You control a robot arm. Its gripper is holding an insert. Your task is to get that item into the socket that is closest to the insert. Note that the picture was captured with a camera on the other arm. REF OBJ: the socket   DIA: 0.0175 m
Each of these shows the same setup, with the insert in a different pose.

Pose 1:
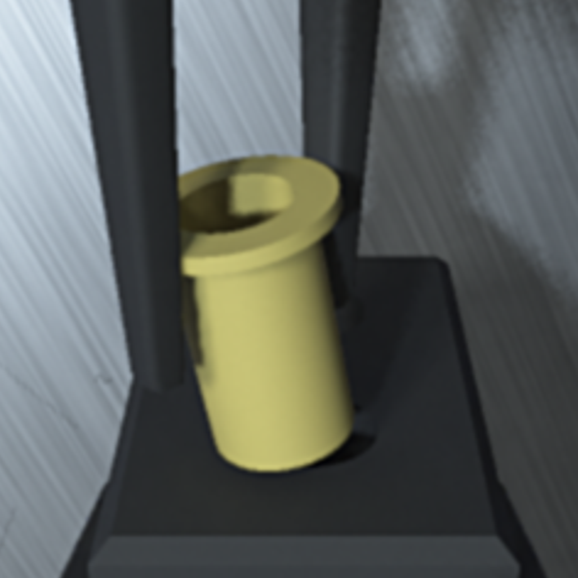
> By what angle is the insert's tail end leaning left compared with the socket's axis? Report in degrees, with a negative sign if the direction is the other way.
10.2
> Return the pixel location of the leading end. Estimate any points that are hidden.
(284,425)
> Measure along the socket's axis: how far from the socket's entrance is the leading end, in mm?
3.5 mm

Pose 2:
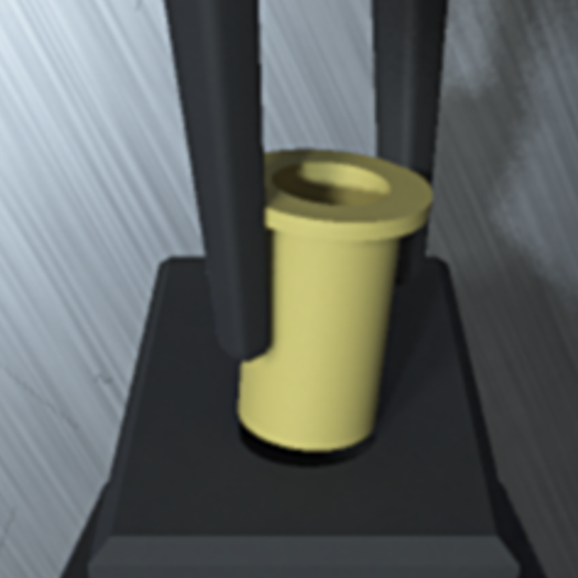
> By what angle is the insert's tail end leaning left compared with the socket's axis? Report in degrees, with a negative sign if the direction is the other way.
-5.1
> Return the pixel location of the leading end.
(307,412)
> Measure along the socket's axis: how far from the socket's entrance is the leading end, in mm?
2.5 mm

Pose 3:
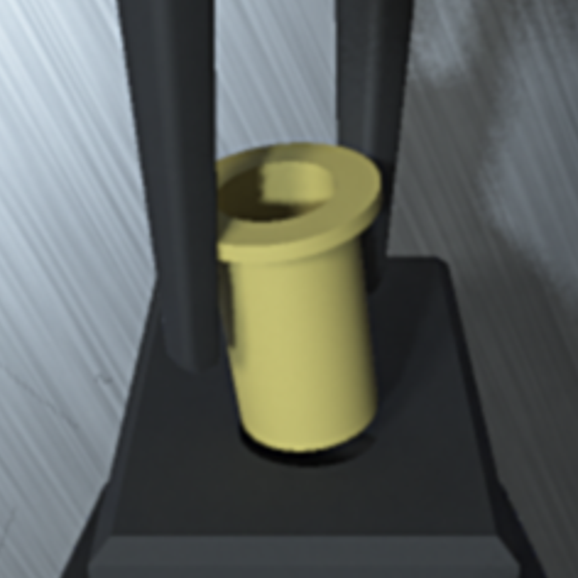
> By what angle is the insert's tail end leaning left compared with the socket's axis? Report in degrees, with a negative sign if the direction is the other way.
7.2
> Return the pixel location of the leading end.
(309,405)
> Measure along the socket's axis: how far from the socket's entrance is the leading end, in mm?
3.4 mm

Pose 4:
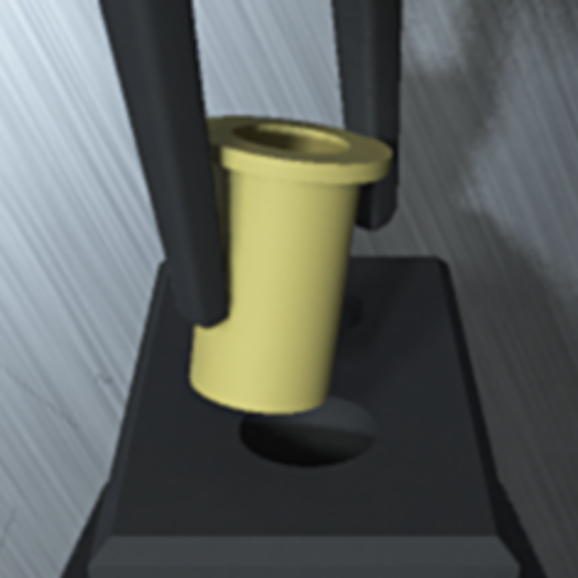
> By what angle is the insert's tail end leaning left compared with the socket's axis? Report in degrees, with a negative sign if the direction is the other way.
-7.6
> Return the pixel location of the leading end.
(260,383)
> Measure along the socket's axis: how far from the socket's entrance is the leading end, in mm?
7.1 mm

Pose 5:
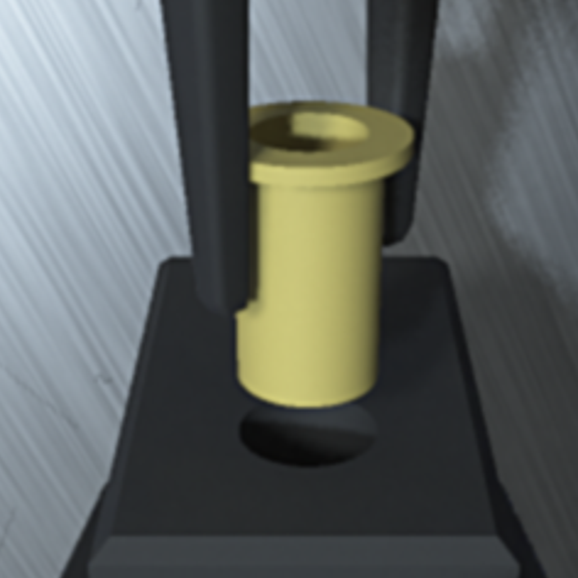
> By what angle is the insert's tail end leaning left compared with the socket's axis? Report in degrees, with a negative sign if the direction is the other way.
0.0
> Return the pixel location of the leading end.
(308,371)
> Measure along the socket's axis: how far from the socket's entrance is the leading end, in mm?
8.3 mm

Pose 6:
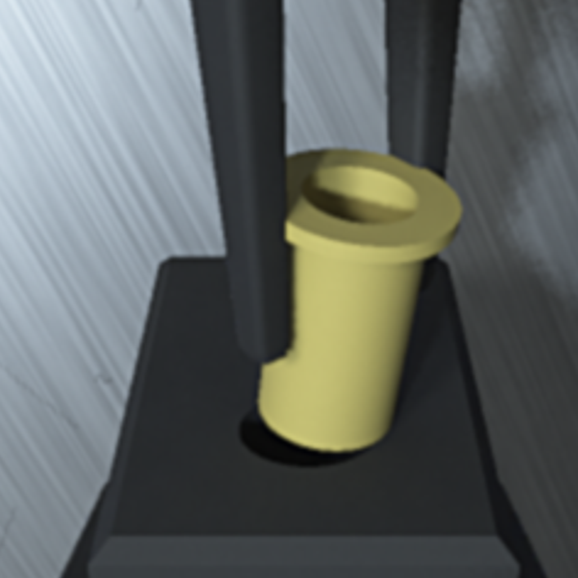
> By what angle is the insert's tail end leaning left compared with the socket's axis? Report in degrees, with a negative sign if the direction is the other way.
-6.8
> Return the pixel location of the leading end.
(325,407)
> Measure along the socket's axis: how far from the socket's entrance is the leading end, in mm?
1.8 mm

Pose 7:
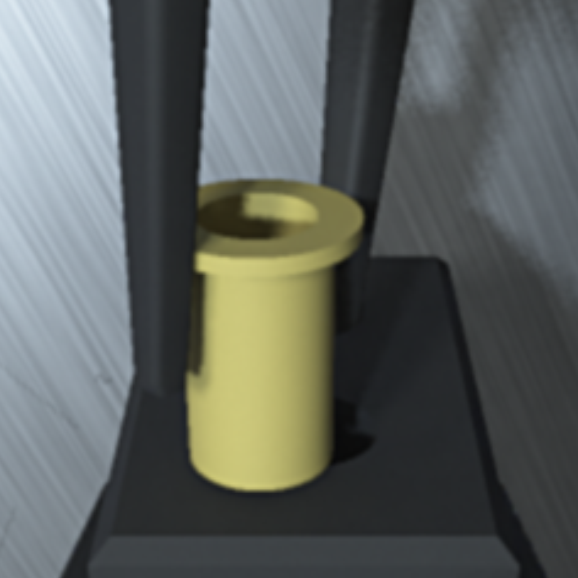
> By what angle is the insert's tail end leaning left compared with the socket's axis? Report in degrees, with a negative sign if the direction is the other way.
0.0
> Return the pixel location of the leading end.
(261,450)
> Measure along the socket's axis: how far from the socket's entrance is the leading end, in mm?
1.3 mm

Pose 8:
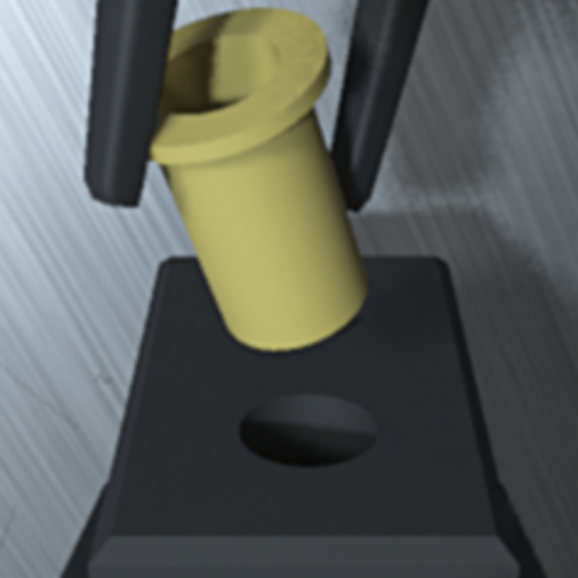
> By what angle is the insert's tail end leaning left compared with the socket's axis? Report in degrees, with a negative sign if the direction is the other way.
15.2
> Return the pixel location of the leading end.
(295,296)
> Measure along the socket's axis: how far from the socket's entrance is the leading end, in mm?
20.4 mm
